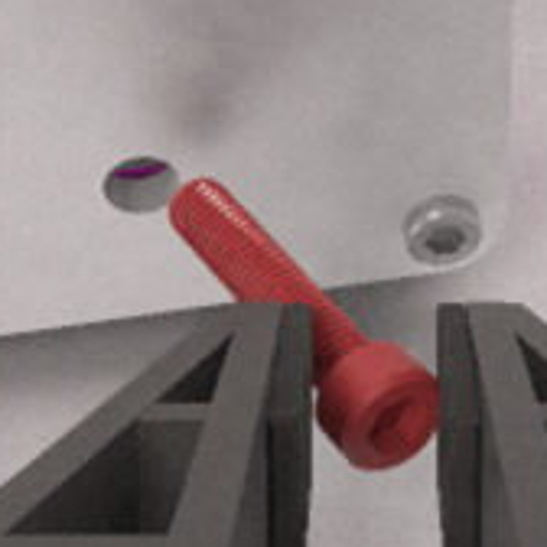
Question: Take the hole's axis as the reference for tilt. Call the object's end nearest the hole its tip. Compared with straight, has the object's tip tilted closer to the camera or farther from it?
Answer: Farther from the camera.
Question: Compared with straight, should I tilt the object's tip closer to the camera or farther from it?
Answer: Closer to the camera.
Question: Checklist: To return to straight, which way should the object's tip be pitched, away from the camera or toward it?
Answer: The tip should be pitched 8° toward the camera.
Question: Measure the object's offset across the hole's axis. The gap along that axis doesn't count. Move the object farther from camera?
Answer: Yes
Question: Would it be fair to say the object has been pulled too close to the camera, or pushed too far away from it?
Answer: pulled
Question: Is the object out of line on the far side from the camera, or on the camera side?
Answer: On the camera side, 1.3 mm.
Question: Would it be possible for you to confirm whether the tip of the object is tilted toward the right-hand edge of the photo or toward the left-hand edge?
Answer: It is tilted toward the left-hand edge.
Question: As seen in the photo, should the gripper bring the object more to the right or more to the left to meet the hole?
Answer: It should bring it more to the left.
